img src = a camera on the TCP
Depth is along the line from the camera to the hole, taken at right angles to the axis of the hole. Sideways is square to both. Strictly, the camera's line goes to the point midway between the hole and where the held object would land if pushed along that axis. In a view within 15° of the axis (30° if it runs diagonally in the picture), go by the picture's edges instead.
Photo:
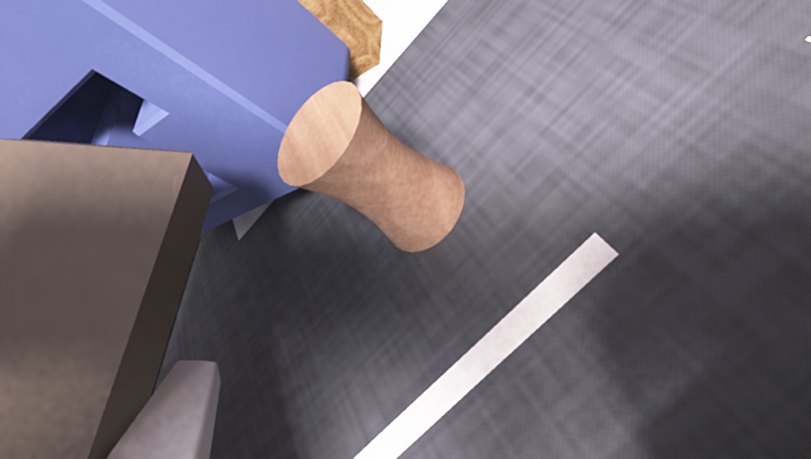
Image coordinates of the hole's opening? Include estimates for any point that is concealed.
(143, 160)
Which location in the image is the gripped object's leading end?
(141, 193)
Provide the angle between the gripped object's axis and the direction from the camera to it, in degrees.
65
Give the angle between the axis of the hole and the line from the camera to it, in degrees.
60
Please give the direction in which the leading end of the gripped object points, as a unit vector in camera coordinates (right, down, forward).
[0.09, -0.88, 0.46]
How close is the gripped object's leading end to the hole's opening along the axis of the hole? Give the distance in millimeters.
8 mm
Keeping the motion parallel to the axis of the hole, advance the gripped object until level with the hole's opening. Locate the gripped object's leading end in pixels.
(152, 160)
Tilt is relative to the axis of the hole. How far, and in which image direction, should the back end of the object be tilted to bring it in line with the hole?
3° to the right
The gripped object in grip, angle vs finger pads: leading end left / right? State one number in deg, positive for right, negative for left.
5
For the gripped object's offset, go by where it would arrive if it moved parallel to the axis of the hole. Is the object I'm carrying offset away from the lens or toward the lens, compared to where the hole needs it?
It's offset toward the lens.
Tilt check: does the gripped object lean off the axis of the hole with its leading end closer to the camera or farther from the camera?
Closer
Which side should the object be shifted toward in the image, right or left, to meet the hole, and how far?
Left, 2 mm
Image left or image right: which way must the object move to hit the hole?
Image left
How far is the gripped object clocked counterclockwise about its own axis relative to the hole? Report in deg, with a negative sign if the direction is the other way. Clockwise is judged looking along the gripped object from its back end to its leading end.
-38
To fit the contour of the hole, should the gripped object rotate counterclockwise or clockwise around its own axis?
Counterclockwise
